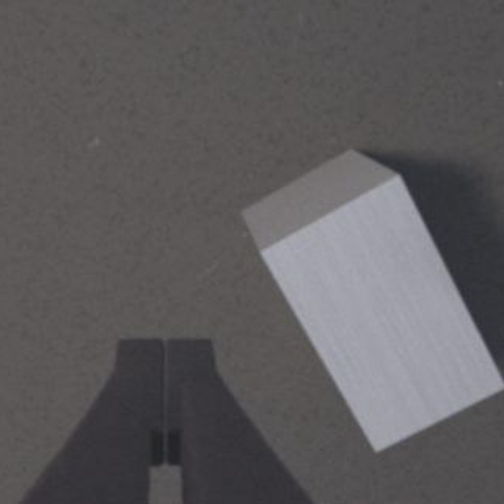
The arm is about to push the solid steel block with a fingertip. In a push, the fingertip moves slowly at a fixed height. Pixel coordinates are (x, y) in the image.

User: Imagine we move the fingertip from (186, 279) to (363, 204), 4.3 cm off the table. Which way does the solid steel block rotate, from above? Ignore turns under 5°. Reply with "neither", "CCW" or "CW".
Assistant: CW
